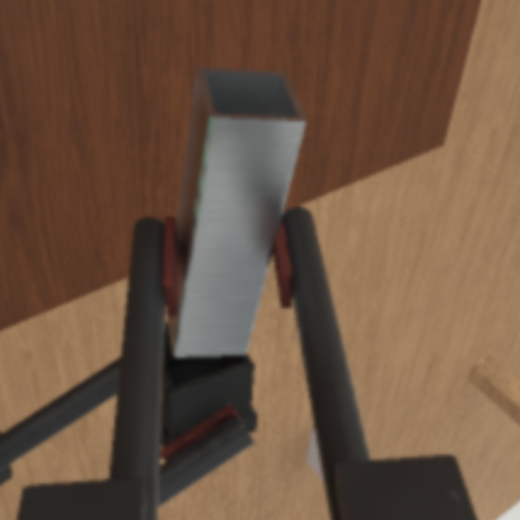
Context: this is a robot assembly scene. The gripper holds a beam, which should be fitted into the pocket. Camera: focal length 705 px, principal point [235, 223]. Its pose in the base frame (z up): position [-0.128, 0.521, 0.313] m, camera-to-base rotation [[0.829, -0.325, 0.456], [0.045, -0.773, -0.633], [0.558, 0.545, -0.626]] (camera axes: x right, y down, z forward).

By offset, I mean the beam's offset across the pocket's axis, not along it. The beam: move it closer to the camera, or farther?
Farther
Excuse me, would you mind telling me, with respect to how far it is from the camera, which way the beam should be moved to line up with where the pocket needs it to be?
Farther from the camera
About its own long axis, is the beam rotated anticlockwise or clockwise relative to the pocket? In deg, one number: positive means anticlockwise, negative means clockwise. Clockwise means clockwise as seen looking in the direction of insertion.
-16
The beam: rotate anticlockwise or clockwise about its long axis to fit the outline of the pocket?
anticlockwise
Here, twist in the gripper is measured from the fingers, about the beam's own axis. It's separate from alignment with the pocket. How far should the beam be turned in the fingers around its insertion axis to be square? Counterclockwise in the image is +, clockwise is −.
-6°
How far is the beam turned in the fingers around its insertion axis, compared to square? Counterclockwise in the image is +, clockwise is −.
6°
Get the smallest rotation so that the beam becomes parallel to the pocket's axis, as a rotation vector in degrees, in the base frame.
[-5, 0, 5]
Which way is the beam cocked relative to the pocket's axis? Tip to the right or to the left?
left
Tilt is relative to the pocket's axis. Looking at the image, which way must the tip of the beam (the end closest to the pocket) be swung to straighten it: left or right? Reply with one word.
right
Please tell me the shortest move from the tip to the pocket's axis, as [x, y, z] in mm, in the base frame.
[-0.4, -0.1, -4.7]
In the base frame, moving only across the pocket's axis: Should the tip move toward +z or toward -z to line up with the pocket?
-z
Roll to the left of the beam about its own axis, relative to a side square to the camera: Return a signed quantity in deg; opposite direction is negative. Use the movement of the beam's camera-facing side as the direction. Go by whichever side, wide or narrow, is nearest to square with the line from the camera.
-16
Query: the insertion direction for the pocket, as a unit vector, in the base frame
[0.00, -1.00, 0.02]
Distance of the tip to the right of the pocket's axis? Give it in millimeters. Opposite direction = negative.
+2.8
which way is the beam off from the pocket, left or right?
right
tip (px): [205, 326]
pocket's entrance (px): [195, 346]
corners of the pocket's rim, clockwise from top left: [146, 332], [214, 310], [245, 361], [174, 386]
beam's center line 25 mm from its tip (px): [218, 257]
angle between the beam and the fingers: 87 degrees
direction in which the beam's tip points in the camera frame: [-0.15, 0.76, 0.63]
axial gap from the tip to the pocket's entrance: 12.3 mm
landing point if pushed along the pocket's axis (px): [205, 356]
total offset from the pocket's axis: 4.7 mm
